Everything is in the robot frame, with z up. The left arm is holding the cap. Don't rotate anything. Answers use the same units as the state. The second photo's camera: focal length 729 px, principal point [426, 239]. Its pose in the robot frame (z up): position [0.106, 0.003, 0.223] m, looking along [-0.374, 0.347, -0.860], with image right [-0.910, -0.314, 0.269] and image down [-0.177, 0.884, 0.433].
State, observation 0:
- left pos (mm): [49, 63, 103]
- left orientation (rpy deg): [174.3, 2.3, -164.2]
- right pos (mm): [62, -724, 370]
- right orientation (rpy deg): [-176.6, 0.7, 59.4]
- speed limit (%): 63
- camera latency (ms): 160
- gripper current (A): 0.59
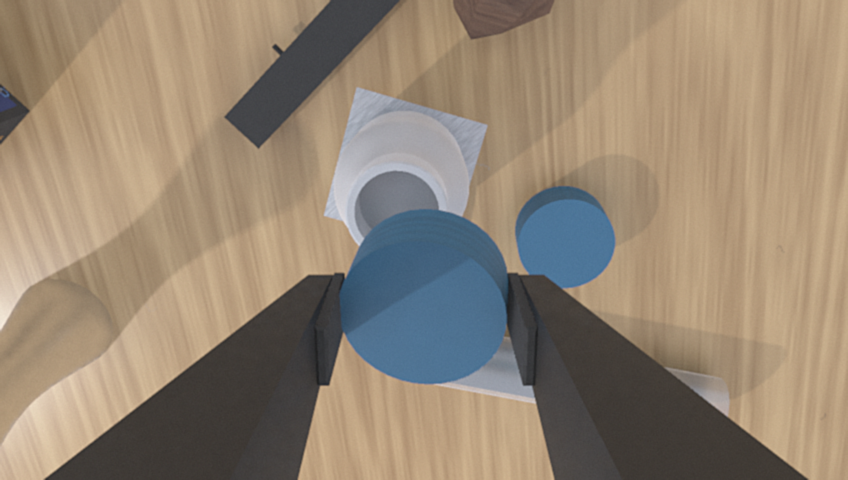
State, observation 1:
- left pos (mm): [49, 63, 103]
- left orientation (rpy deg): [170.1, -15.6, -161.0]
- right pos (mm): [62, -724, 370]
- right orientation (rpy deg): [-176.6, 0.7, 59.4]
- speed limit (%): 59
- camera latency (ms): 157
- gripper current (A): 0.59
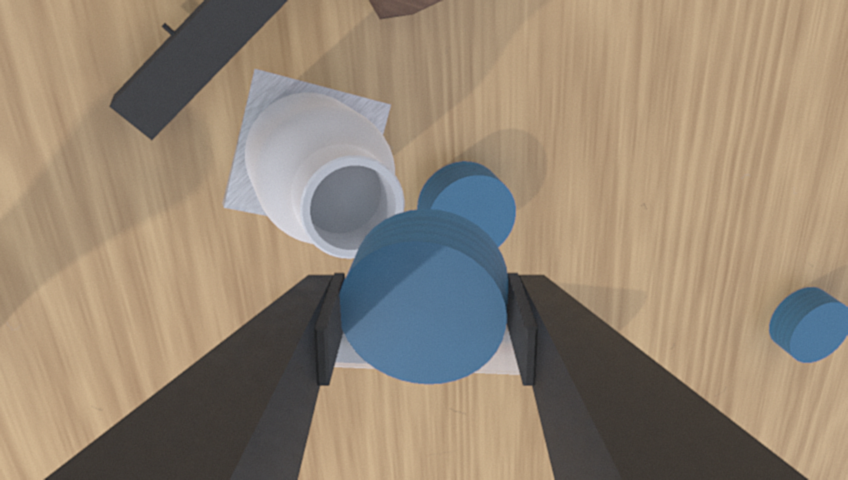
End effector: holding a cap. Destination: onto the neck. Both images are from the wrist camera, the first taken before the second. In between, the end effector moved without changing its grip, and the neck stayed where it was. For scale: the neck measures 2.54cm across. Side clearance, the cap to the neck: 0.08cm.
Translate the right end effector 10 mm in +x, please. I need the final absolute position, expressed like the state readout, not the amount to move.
[72, -724, 370]
